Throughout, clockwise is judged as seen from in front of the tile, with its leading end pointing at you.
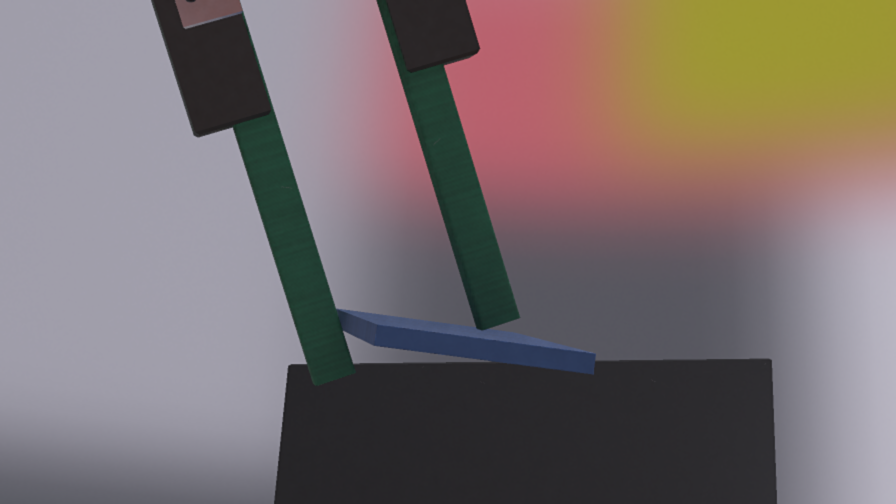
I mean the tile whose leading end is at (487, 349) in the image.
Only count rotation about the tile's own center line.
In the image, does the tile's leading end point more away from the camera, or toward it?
toward
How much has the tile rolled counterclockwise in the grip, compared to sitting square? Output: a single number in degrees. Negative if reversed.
-26
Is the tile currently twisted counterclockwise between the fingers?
no
